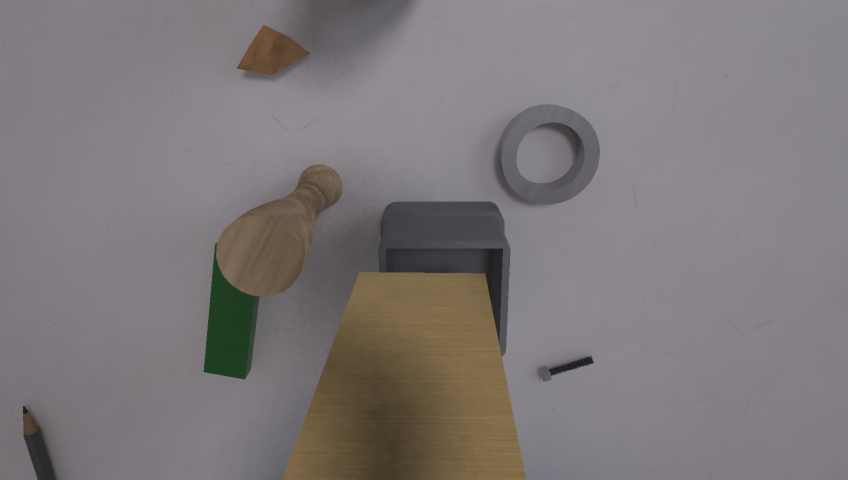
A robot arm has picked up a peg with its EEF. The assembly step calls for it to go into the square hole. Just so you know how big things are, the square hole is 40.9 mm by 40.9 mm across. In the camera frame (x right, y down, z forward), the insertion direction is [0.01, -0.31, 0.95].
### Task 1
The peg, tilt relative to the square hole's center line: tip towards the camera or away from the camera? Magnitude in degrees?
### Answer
Towards, 1°
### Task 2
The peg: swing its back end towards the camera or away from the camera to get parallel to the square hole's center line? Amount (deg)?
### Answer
Towards, 1°
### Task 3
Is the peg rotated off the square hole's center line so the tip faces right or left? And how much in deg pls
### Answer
Right, 1°
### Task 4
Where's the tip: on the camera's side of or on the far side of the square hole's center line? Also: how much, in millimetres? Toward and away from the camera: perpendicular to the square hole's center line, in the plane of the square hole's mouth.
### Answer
Camera's side, 0.2 mm
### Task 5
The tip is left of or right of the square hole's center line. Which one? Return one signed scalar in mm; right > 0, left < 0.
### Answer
-7.6
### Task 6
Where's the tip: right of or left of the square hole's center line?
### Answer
Left
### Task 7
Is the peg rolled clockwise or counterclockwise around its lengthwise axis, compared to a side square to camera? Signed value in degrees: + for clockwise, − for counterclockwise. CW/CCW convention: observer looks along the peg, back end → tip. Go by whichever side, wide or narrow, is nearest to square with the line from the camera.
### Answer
-4
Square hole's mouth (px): [444, 302]
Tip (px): [422, 328]
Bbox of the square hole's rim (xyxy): [385, 248, 503, 352]
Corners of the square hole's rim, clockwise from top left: [385, 248], [503, 248], [498, 352], [389, 352]
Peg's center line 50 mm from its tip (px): [415, 428]
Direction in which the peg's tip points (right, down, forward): [0.03, -0.32, 0.95]
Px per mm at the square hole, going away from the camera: 2.5
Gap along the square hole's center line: 21.1 mm
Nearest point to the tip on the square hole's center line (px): [445, 329]
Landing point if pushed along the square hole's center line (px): [422, 301]
